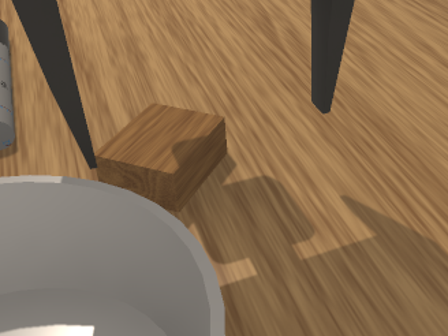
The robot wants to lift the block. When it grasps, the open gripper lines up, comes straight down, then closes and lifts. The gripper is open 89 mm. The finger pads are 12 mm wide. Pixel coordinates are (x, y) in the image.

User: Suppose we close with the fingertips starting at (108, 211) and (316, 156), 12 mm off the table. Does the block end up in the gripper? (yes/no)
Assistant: no
